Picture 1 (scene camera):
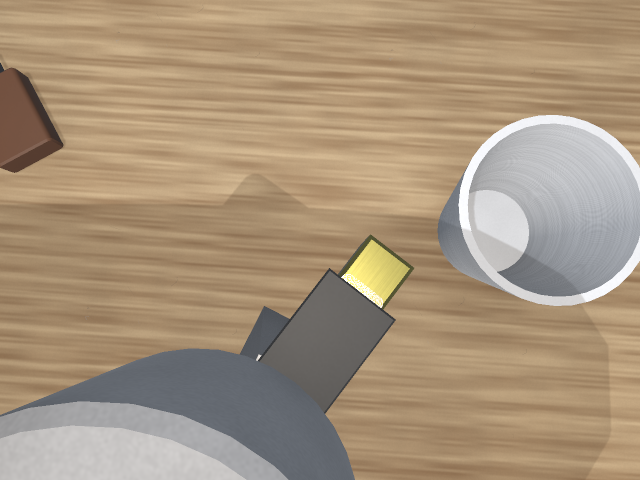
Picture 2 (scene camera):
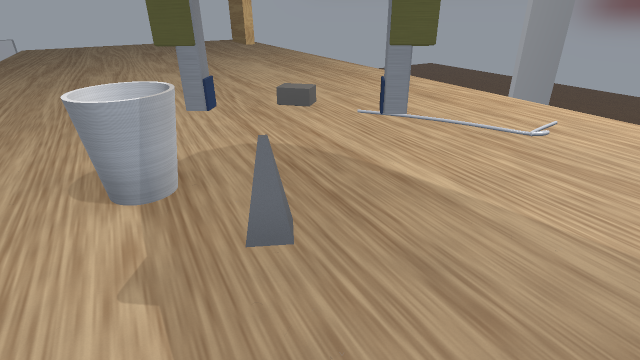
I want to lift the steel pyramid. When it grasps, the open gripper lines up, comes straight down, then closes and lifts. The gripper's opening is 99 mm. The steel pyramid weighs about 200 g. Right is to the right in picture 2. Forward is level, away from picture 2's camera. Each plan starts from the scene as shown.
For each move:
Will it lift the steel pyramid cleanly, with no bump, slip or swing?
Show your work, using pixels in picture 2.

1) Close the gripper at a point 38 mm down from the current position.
Open fingertips: [221, 166] and [376, 171]
Their height above the table: 43 mm
Way in: clear.
The fingers overlap it by 24 mm from their tips.
Width at the pads: 14 mm
Once gripped, the pads press on it about 10° from head-on.
Weight: about 200 g
Center of mass: [268, 206], 5 mm horizontally from the middle of where it's gripped
The pads can hold that.
Answer: Yes.

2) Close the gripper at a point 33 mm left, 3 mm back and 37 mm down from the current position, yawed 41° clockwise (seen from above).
Open fingertips: [205, 150] and [295, 196]
Their height above the table: 44 mm
Way in: clear.
The fingers overlap it by 23 mm from their tips.
They meet a corner or a slope.
That's too steep for friction to hold.
Answer: No.

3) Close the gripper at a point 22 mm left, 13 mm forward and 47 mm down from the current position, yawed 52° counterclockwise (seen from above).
Open fingertips: [199, 199] and [316, 153]
Their height above the table: 34 mm
Way in: clear.
The fingers overlap it by 9 mm from their tips.
They only catch its edge, so the first finger pushes it aside.
Answer: No.

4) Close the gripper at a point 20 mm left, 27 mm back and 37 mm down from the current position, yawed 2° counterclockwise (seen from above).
Open fingertips: [174, 184] and [347, 187]
Their height above the table: 44 mm
Way in: clear.
Between the pads: nothing. They close 6 mm to the side of it.
Answer: No.

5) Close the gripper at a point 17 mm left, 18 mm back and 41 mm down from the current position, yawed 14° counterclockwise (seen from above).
Open fingertips: [180, 192] and [348, 179]
Their height above the table: 40 mm
Way in: clear.
The fingers overlap it by 15 mm from their tips.
Width at the pads: 14 mm
Once gripped, the pads press on it about 10° from head-on.
Weight: about 200 g
Center of mass: [268, 206], 6 mm horizontally from the middle of where it's gripped
The pads can hold that.
Answer: Yes.

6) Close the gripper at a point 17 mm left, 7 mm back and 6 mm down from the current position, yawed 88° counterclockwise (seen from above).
Open fingertips: [234, 155] and [284, 103]
Their height above the table: 75 mm
Way in: clear.
Between the pads: nothing. They close 7 mm short of it.
Answer: No.
